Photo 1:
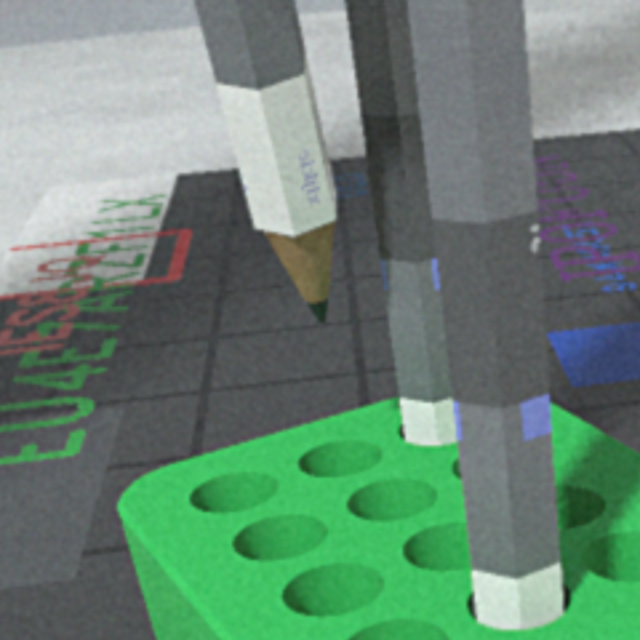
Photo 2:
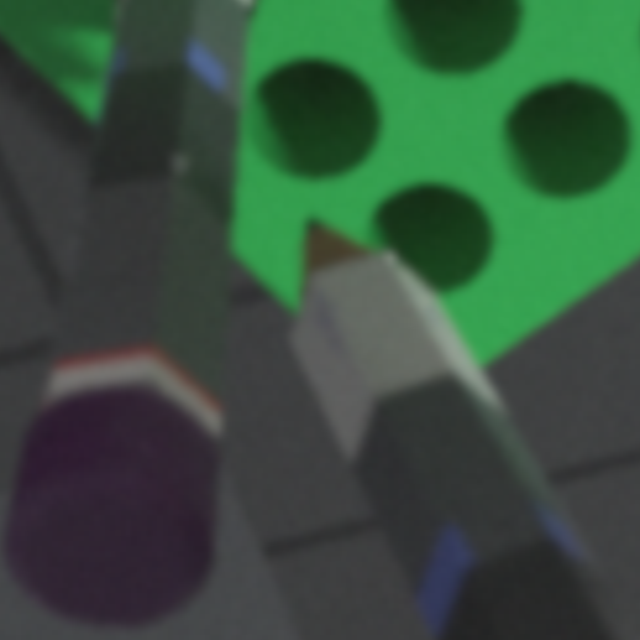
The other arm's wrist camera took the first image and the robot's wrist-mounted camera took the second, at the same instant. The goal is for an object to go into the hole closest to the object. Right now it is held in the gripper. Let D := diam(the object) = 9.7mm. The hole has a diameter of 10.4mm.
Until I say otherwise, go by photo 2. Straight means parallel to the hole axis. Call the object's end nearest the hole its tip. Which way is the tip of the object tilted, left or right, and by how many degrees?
Left, 14 degrees

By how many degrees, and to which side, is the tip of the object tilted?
14° to the left

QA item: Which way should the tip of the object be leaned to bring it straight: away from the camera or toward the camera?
The tip should be leaned 2° toward the camera.

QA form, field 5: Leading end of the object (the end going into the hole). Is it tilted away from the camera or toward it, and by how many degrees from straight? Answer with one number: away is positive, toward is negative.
2°

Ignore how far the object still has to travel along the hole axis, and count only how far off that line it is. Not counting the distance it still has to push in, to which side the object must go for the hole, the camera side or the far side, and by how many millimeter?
To the far side, 0.6 mm.

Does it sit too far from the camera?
No.
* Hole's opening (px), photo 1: (340, 458)
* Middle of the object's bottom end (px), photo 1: (322, 320)
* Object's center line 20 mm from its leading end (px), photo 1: (281, 151)
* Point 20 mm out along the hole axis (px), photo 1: (312, 296)
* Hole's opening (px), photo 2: (313, 120)
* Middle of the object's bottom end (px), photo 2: (311, 223)
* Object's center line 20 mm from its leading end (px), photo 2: (390, 368)
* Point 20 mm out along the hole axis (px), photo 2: (312, 251)
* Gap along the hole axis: 0.0172 m
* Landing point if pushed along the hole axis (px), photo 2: (312, 112)
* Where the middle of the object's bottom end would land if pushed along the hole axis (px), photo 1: (345, 458)

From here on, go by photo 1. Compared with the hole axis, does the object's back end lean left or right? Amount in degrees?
3° left
